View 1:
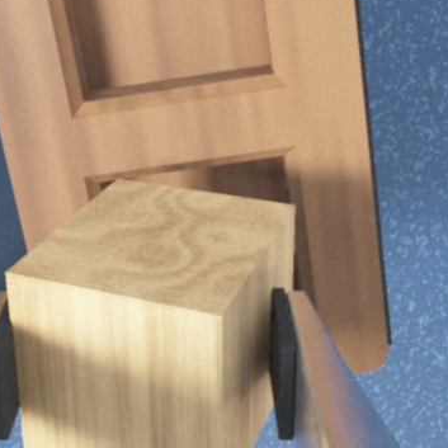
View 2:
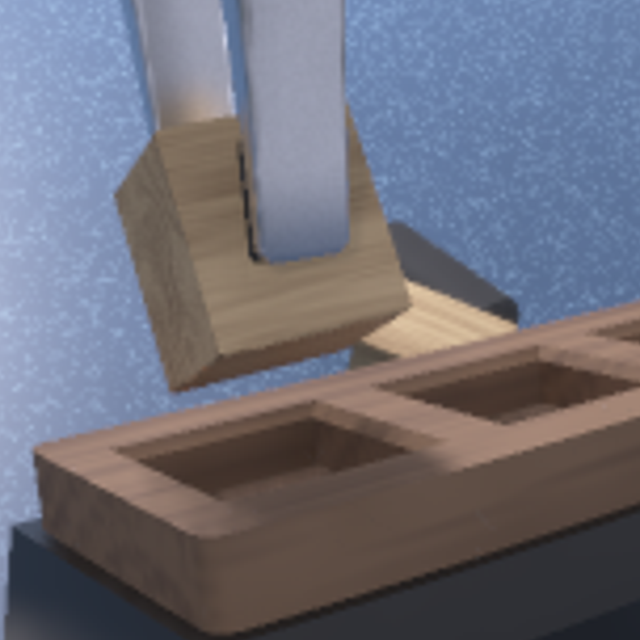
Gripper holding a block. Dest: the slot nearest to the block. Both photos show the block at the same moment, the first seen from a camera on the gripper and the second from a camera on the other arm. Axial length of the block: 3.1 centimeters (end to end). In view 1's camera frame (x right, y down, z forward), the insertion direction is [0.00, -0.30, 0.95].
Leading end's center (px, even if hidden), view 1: [204, 273]
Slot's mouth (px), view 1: [205, 258]
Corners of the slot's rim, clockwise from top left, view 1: [98, 186], [285, 159], [307, 326], [131, 350]
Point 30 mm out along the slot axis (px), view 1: [207, 353]
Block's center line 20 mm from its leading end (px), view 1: [151, 344]
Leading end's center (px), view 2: [287, 353]
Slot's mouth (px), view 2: [274, 446]
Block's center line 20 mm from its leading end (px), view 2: [247, 218]
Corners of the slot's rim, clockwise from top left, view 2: [127, 449], [310, 404], [428, 442], [230, 495]
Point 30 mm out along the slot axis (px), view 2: [252, 234]
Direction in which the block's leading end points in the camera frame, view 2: [0.27, 0.95, -0.16]
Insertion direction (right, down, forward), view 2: [0.12, 0.97, 0.19]
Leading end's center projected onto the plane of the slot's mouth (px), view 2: [296, 441]
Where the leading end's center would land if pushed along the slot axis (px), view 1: [204, 239]
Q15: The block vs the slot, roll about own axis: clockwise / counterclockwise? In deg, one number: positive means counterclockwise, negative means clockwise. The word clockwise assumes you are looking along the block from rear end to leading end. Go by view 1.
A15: -9
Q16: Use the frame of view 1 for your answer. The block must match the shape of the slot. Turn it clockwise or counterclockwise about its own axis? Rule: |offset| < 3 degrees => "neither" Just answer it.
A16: Counterclockwise
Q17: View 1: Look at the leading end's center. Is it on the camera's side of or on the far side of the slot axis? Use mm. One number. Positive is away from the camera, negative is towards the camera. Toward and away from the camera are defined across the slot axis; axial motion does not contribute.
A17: -3.5
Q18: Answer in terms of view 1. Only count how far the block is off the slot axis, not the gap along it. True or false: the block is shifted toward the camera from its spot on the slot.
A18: True
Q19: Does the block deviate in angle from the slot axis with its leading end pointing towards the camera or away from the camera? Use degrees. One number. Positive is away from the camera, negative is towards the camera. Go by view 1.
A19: -3
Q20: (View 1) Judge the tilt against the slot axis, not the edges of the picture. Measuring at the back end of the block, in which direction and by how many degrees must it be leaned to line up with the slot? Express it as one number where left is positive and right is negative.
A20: -22°
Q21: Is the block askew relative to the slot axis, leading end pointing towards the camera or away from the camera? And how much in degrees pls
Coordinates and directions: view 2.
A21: 19 degrees towards
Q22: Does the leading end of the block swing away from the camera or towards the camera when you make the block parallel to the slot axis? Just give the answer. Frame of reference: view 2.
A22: Away
